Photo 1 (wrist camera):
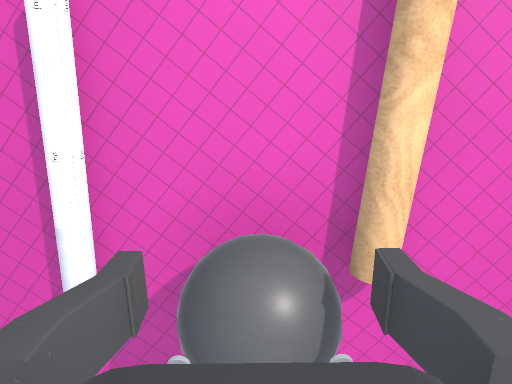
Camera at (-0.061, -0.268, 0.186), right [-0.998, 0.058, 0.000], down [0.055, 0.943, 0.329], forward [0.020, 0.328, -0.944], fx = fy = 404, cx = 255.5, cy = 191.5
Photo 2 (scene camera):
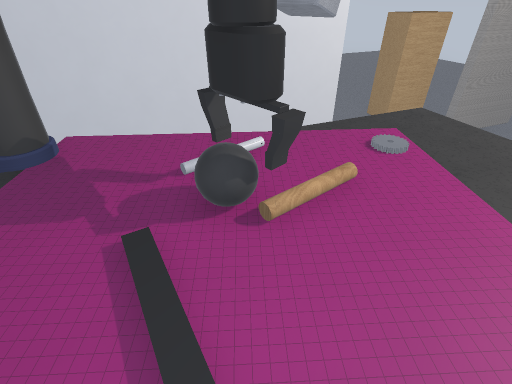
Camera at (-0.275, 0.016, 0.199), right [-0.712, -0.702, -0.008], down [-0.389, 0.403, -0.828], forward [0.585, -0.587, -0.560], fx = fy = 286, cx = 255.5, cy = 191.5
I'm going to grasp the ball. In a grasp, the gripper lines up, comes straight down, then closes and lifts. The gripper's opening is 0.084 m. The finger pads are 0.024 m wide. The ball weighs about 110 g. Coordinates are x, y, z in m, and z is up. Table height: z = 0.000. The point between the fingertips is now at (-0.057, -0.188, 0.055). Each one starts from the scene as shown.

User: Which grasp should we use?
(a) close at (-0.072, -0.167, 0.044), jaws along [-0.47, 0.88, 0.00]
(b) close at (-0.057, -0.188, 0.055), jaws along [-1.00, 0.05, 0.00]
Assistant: (a)

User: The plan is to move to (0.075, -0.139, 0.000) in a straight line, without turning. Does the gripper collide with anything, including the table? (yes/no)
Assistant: yes
